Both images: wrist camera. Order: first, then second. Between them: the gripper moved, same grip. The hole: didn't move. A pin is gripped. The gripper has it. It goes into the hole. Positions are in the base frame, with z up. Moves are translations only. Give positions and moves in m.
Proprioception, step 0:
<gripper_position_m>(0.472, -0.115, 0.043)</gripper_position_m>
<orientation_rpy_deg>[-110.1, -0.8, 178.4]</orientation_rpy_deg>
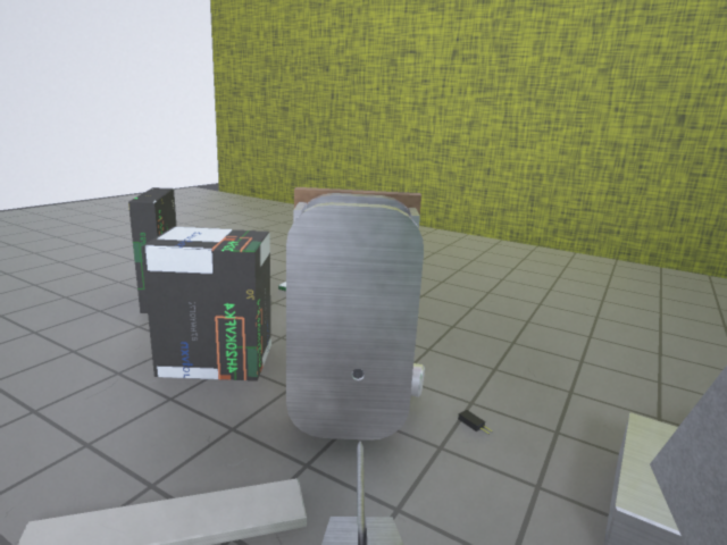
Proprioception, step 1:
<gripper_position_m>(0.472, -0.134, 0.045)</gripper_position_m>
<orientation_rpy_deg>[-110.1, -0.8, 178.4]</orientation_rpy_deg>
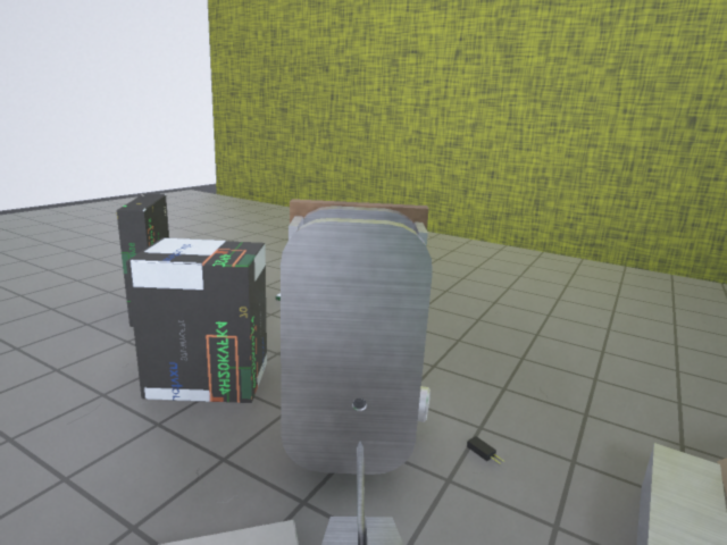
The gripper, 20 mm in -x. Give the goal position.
(0.452, -0.134, 0.045)
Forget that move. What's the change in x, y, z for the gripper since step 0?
(0.000, -0.019, 0.002)
